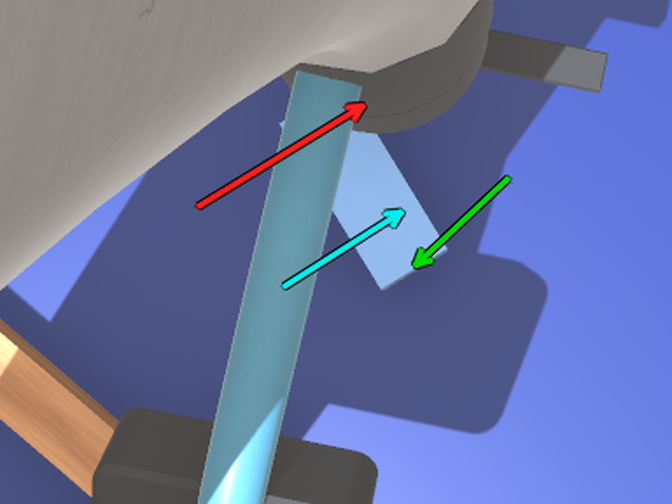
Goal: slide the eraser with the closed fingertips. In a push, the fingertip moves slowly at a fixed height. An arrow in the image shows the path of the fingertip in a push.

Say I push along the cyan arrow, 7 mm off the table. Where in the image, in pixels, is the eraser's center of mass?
[364, 188]

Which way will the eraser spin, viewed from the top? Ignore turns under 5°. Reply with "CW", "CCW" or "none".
CCW
